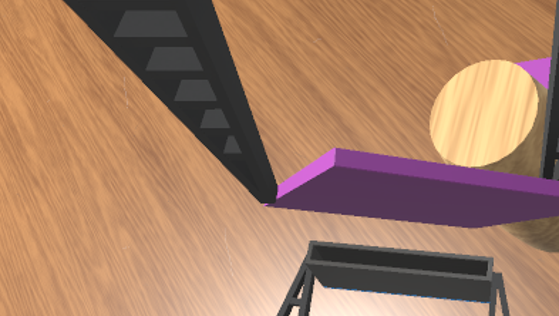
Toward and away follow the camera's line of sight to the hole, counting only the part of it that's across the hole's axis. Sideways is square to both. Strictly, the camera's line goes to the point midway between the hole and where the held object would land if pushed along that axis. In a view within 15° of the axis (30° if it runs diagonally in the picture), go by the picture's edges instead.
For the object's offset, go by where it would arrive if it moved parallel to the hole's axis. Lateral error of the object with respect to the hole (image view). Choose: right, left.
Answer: Left
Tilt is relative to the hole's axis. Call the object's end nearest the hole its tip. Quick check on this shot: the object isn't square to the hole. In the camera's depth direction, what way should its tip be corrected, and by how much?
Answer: Toward the camera, 24.9°
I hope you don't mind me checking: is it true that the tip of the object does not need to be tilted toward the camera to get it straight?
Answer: No
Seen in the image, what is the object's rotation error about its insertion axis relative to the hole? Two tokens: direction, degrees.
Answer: anticlockwise 5.8
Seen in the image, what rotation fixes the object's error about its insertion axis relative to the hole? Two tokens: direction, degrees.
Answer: clockwise 5.8
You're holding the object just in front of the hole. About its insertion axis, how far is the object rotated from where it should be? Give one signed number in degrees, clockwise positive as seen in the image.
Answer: -5.8°
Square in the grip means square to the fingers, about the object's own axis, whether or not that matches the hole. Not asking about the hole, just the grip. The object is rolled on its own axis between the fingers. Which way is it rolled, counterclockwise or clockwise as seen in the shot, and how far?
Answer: Clockwise, 3.9°
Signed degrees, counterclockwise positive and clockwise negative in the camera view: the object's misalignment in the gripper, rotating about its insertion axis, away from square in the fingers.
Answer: -3.9°
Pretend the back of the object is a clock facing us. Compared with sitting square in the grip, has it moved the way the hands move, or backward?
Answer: It has moved the way the hands move, 3.9°.
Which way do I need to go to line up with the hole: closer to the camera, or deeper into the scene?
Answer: Deeper into the scene.
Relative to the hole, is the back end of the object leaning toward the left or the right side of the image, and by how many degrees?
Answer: Toward the right side, 18.5 degrees
